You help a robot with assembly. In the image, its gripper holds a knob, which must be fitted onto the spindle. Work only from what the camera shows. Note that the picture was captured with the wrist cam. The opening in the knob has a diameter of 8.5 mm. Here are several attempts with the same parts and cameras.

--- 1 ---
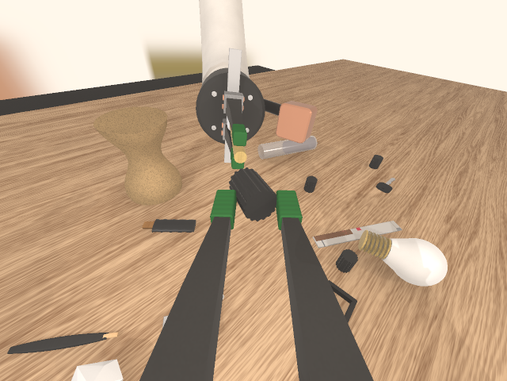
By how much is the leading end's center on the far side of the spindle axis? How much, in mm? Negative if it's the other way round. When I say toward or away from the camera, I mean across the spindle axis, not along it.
1.1
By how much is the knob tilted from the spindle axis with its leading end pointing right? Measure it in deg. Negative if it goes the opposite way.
-14
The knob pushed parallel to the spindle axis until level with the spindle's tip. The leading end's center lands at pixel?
[239, 159]
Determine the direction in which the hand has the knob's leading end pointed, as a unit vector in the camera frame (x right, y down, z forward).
[-0.38, -0.52, 0.77]

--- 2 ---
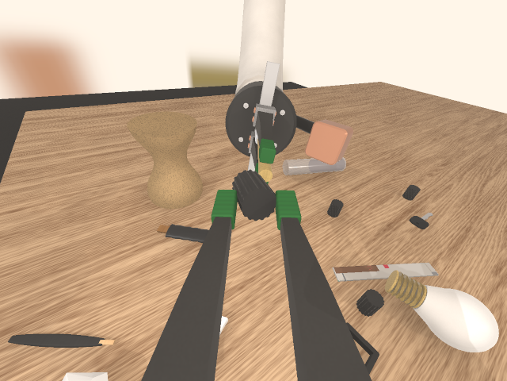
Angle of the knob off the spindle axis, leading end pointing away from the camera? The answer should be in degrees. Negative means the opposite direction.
6
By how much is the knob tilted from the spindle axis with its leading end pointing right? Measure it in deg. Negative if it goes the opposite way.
-16
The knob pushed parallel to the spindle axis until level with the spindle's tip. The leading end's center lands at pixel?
[248, 175]
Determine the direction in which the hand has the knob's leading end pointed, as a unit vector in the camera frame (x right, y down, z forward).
[-0.26, -0.43, 0.86]

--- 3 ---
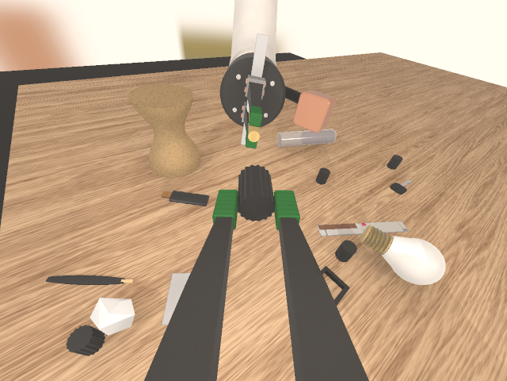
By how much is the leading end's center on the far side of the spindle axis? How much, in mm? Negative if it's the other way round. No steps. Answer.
2.7
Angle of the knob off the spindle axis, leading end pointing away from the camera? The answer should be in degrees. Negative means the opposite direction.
-4
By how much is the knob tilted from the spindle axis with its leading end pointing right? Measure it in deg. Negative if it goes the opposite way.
-2
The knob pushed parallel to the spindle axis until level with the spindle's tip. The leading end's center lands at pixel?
[253, 140]
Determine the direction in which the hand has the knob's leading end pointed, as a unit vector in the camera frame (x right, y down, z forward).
[-0.04, -0.67, 0.74]

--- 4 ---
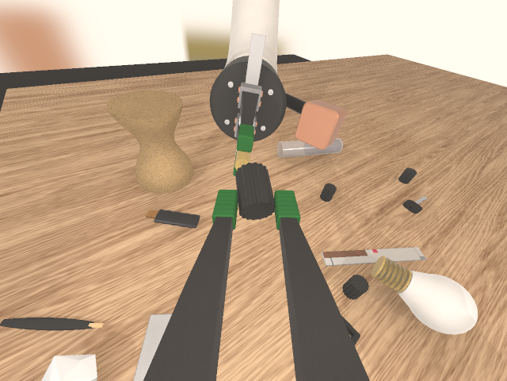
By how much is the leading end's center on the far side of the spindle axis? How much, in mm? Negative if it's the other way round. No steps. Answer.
0.2
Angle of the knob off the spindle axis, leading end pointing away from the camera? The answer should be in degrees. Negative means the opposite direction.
-17
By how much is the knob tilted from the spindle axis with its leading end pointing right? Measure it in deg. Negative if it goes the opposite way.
-9
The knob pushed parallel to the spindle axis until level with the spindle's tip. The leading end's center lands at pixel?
[251, 166]
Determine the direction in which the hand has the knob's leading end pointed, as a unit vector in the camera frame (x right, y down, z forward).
[-0.13, -0.82, 0.55]

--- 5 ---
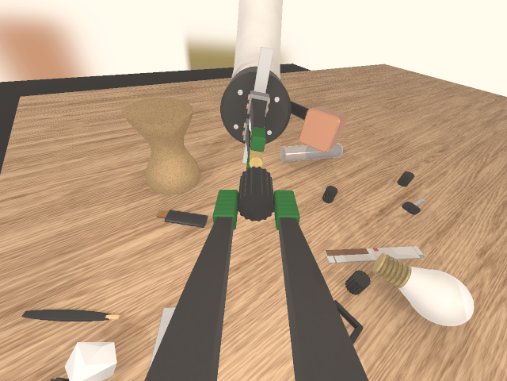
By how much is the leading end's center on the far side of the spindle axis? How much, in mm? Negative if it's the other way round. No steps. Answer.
0.0
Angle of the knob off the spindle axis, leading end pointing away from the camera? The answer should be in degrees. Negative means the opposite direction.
0
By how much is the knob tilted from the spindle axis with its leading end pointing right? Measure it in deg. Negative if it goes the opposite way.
0
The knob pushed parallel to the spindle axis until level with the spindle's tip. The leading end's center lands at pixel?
[256, 163]
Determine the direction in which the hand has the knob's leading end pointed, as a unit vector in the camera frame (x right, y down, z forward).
[0.01, -0.59, 0.81]

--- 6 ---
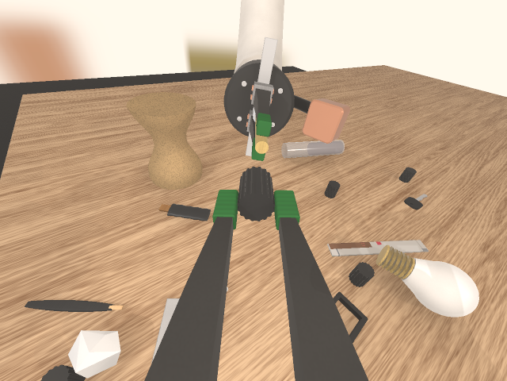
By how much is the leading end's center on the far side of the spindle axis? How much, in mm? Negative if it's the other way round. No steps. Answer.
7.9
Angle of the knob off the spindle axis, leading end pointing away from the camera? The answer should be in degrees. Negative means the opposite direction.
0
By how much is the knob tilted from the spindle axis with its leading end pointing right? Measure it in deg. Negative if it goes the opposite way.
0
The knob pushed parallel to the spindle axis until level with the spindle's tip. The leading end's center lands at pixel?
[255, 159]
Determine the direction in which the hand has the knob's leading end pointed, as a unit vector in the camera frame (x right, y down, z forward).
[0.01, -0.58, 0.81]

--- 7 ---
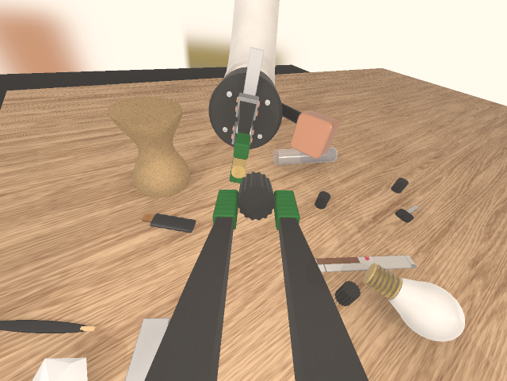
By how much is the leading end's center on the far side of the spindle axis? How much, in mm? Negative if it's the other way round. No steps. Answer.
3.3
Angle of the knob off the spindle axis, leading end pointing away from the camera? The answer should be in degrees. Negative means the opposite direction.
16
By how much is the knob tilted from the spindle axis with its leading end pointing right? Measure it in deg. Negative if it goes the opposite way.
1
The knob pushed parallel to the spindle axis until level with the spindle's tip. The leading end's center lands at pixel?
[255, 178]
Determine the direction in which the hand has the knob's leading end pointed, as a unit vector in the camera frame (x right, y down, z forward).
[0.00, -0.34, 0.94]

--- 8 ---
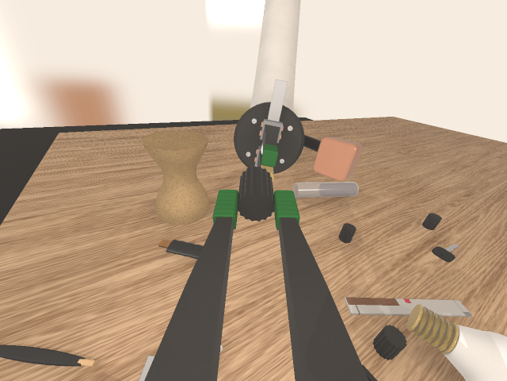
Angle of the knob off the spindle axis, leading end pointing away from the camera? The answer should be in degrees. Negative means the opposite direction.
-12
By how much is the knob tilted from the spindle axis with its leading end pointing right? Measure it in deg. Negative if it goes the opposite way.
-5
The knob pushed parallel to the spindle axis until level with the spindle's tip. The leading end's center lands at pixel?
[256, 177]
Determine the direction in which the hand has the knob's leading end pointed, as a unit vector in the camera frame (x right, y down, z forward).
[0.01, -0.59, 0.81]
